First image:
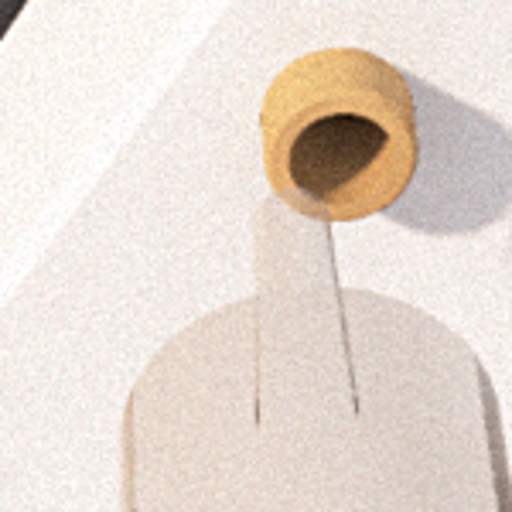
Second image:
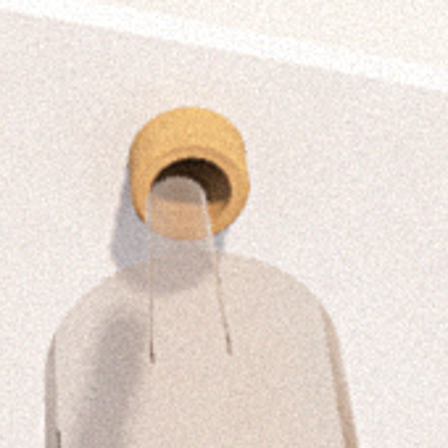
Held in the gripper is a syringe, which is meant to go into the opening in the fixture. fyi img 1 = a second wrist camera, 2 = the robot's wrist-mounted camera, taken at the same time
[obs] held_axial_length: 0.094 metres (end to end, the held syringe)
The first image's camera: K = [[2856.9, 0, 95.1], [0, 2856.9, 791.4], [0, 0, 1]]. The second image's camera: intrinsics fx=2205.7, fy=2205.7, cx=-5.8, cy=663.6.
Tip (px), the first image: [291, 220]
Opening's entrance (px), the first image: [341, 159]
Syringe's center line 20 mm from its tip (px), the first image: [308, 427]
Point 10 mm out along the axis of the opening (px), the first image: [351, 253]
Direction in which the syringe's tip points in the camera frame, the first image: [0.00, -0.70, 0.71]
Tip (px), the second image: [176, 202]
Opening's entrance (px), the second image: [190, 193]
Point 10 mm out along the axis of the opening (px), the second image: [198, 265]
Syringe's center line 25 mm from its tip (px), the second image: [195, 406]
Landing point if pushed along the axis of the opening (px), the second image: [172, 160]
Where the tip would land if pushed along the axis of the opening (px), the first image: [286, 166]
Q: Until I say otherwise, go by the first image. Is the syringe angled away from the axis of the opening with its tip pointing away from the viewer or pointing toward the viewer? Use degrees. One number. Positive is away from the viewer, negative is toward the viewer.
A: 0
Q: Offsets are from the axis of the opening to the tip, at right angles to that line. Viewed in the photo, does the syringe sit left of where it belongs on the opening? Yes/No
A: Yes
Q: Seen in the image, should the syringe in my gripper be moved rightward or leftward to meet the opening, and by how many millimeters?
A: Rightward, 3.3 mm
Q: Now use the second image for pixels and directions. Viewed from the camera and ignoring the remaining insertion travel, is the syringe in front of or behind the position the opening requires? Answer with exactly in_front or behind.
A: in_front
